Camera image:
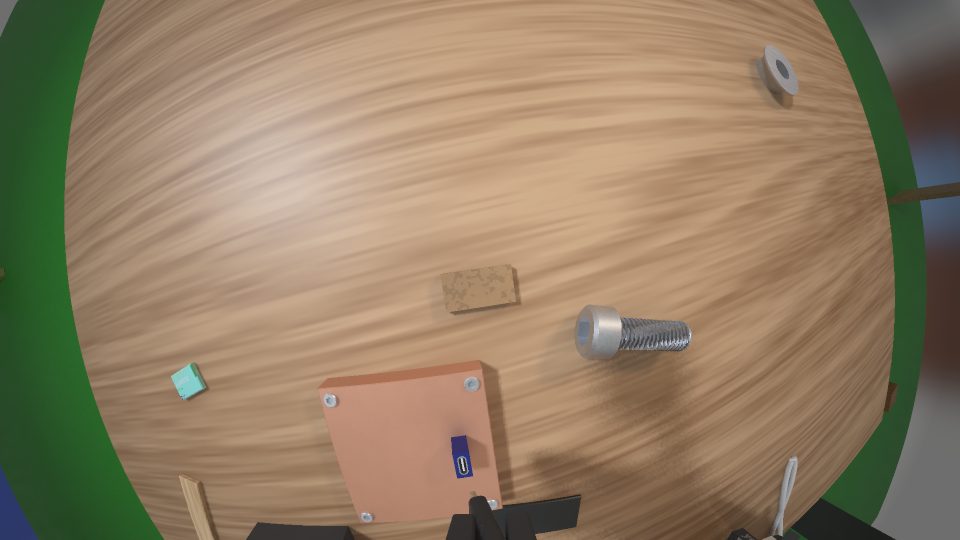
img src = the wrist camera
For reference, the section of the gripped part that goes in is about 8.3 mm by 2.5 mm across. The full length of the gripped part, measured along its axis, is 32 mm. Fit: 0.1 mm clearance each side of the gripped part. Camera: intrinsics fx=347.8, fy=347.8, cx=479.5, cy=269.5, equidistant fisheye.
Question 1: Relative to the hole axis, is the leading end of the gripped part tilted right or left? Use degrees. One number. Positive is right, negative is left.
-8

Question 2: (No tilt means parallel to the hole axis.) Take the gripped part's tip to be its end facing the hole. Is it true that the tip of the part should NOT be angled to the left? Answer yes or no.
yes

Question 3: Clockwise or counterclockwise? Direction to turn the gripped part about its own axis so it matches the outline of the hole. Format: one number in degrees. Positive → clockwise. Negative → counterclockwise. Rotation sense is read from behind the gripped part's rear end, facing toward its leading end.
-6

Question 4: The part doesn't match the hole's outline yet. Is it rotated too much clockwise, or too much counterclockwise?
It's rotated too much clockwise.

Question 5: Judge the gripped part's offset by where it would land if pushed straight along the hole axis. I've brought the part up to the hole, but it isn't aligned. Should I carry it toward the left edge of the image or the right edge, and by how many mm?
The left edge, 1.8 mm

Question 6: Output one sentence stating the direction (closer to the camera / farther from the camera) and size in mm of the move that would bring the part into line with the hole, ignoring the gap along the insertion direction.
Move it 3.1 mm farther from the camera.
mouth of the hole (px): (462, 465)
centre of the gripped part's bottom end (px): (472, 500)
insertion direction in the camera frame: [-0.11, -0.01, 0.99]
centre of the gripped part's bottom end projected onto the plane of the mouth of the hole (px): (466, 459)
